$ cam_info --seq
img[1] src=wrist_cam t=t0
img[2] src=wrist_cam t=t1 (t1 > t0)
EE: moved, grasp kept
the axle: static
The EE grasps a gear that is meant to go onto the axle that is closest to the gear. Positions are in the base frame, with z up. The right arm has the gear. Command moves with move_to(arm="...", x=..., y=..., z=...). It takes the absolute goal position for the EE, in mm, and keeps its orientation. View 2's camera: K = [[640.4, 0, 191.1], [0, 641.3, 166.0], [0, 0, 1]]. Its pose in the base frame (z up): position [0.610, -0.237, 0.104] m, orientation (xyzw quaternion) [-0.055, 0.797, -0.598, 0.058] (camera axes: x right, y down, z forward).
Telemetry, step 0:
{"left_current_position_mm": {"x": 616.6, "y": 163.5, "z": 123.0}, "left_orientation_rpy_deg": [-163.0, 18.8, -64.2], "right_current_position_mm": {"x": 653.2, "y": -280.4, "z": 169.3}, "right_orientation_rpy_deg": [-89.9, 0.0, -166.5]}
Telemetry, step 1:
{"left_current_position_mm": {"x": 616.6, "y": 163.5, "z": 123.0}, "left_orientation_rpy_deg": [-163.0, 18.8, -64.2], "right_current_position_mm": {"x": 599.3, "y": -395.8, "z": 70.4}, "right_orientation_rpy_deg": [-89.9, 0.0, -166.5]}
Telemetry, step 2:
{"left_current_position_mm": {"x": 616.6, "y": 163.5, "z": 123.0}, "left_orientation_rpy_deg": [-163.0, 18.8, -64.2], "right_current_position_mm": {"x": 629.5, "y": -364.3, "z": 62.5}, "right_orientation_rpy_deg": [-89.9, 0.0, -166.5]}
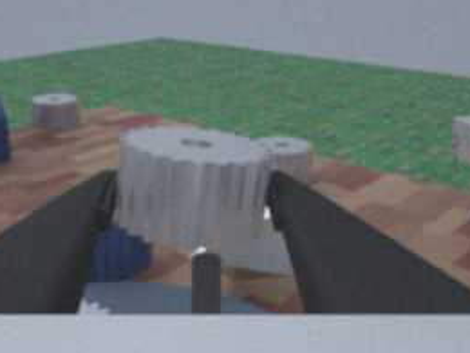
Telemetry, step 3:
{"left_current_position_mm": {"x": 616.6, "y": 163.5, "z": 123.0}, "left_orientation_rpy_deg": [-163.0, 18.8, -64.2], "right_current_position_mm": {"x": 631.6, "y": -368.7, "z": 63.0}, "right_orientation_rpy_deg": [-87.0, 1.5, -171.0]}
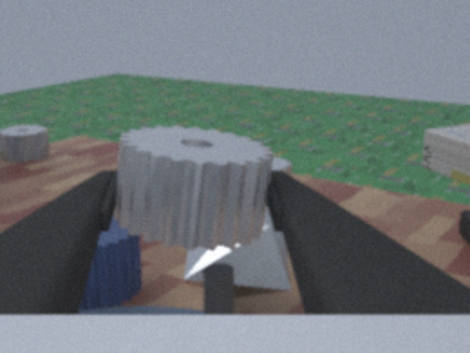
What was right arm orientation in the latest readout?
[-87.0, 1.5, -171.0]
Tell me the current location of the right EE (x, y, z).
{"x": 631.6, "y": -368.7, "z": 63.0}
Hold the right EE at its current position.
move_to(arm="right", x=631.6, y=-368.7, z=63.0)
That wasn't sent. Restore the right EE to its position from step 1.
move_to(arm="right", x=599.3, y=-395.8, z=70.4)
